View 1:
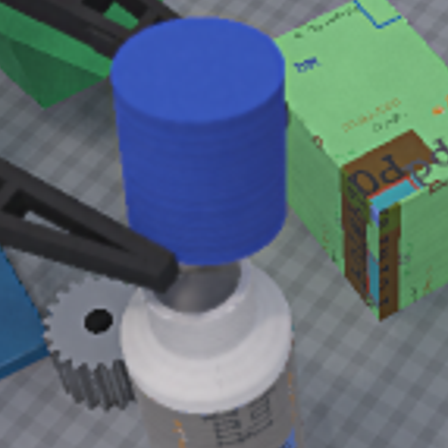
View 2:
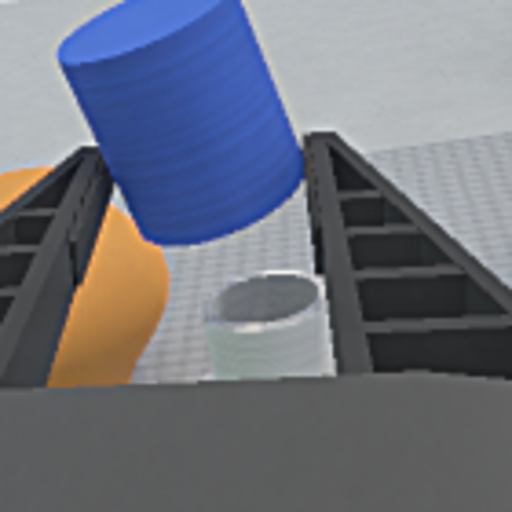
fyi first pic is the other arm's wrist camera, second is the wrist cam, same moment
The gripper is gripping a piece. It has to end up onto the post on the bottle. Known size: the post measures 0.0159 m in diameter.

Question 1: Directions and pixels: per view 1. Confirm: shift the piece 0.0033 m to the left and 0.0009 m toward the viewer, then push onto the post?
Not yet. Tilt the piece's upper end 5° to the left and 11° toward the viewer, pivoting on its lower end. Then make that move, and slide it straight on.
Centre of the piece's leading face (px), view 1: x=207, y=211
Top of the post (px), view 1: x=195, y=274
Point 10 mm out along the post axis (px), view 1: x=186, y=234
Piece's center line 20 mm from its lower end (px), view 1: x=200, y=92
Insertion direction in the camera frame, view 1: [0.03, 0.57, 0.82]
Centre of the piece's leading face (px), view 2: x=222, y=197
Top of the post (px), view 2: x=265, y=298
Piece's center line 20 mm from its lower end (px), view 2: x=157, y=48
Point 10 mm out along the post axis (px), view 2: x=251, y=222
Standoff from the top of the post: 0.0130 m
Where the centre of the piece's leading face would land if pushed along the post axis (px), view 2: x=241, y=295
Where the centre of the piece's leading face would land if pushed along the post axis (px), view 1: x=217, y=265
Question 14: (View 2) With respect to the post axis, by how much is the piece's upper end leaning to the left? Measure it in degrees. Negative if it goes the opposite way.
12
